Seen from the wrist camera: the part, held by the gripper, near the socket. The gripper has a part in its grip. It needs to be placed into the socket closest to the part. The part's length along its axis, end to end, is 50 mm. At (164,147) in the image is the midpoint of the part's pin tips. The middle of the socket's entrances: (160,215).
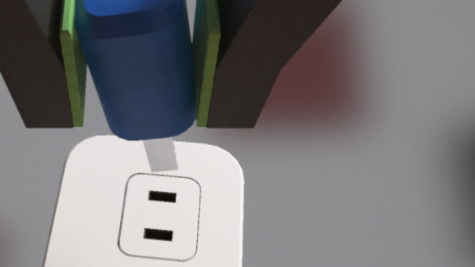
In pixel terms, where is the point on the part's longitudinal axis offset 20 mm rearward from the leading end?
(151,92)

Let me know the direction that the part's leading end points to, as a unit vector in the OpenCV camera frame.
[0.17, 0.54, 0.83]

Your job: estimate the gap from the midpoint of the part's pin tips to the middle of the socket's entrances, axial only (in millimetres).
37 mm

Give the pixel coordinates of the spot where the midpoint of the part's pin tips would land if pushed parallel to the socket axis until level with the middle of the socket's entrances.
(160,220)

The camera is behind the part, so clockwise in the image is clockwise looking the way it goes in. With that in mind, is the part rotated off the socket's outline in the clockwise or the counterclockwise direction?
It's rotated off in the counterclockwise direction.

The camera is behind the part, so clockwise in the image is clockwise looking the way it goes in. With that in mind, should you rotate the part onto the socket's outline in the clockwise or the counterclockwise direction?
Rotate it in the clockwise direction.

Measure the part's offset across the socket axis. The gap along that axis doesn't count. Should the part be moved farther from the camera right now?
Yes

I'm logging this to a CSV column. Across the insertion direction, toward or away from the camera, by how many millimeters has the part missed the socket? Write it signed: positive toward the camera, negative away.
2

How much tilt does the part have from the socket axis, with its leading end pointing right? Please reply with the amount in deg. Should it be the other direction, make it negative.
+9.6

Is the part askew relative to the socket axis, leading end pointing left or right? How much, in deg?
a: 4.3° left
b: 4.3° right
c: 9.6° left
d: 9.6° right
d

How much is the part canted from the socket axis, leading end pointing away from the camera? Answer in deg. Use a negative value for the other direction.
-0.2

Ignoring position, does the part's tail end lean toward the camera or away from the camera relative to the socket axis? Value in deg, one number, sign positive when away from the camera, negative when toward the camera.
+0.2
